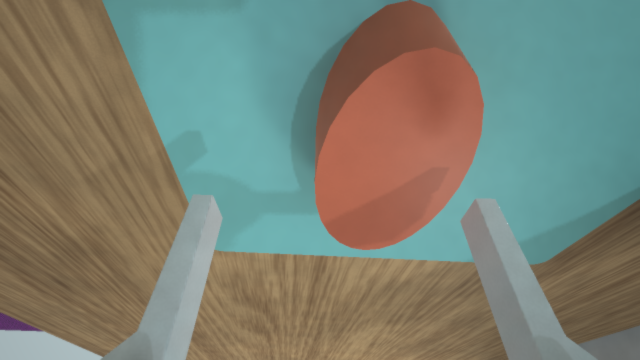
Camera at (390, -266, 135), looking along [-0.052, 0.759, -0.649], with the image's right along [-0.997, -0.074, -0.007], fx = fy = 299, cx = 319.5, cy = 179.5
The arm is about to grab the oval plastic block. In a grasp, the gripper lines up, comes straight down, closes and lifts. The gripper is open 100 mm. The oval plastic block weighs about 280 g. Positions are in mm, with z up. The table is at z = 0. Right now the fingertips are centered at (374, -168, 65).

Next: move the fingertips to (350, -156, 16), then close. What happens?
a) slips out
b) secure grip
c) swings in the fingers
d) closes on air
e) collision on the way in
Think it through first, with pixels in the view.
Open fingertips: (288, 147) and (472, 150)
Their height above the table: 16 mm
Way in: clear.
The fingers overlap it by 25 mm from their tips.
Width at the pads: 70 mm
Once gripped, the pads press on it head-on.
Weight: about 280 g
Center of mass: (382, 155), 1 mm horizontally from the middle of where it's gripped
The pads can hold that.
Answer: b

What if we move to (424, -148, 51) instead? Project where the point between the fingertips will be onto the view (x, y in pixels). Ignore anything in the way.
(230, 202)

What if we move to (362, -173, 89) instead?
(382, 258)
